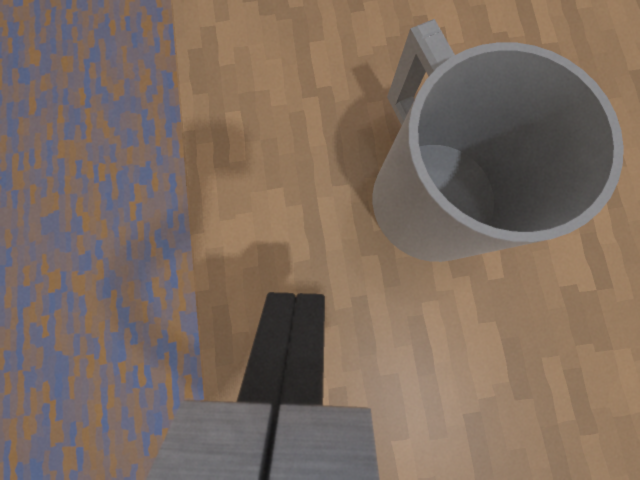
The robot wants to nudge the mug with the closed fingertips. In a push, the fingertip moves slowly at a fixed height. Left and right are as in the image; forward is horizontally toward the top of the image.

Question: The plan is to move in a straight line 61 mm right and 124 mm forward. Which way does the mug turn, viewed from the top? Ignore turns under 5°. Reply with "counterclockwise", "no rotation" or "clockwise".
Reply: clockwise

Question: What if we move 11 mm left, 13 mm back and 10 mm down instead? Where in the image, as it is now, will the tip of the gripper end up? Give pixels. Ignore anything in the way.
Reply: (271, 340)

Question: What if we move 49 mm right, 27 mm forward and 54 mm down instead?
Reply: (388, 255)

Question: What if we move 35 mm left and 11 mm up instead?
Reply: (196, 311)

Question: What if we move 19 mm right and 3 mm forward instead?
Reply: (343, 301)
